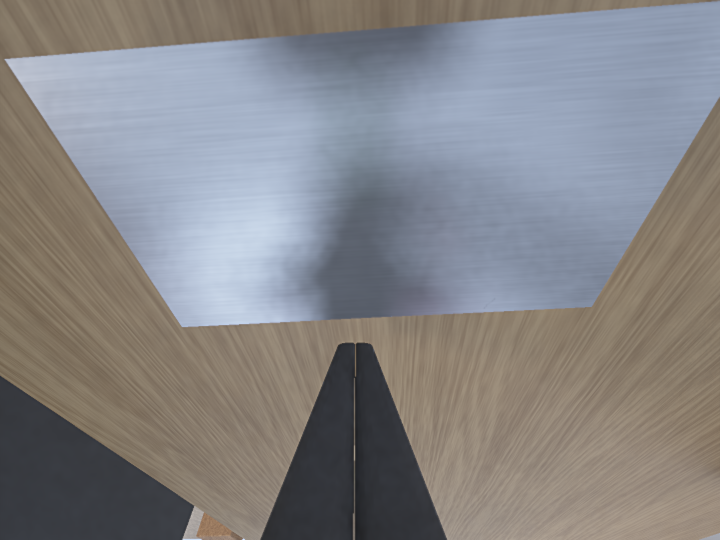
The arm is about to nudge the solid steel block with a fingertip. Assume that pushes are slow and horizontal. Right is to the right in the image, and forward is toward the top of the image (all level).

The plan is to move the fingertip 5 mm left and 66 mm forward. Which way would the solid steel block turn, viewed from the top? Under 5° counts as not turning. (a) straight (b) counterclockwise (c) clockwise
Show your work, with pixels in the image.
The push goes from (355, 348) to (337, 207).
In the image, it goes mostly up.
The center of mass is at (375, 184). Projected to the push's height, it's at (374, 179).
The push's line passes left of the center of mass.
Pushing up, left of the center of mass, turns it clockwise.
Answer: c
